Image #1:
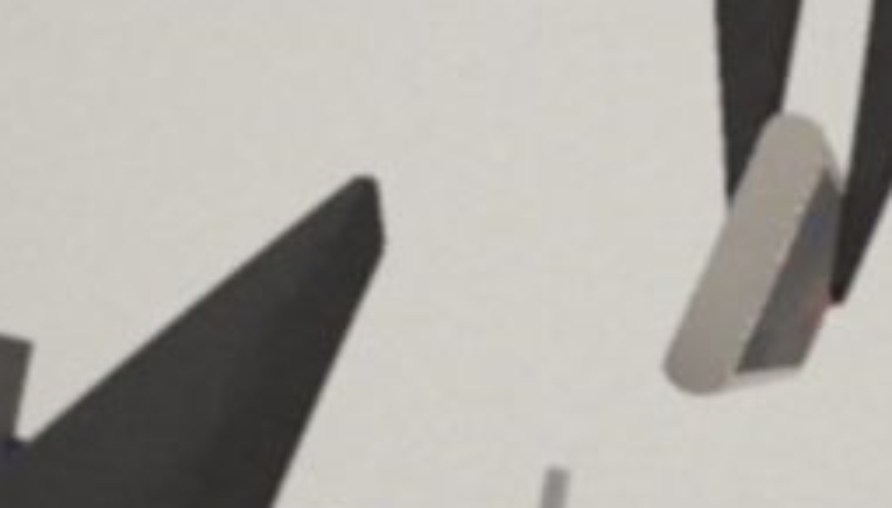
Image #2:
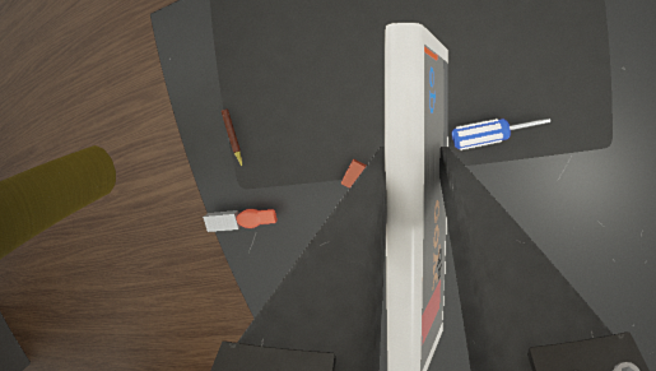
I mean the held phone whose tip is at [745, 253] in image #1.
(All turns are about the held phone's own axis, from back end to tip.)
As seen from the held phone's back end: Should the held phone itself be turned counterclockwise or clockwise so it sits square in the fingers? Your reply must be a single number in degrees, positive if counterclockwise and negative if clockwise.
-16.6
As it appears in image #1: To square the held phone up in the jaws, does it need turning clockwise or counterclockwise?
Counterclockwise
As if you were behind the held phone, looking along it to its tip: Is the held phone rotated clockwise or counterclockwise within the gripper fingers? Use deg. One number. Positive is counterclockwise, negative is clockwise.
16.6
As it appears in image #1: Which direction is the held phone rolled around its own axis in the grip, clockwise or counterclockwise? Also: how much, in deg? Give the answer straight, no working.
16.6° clockwise
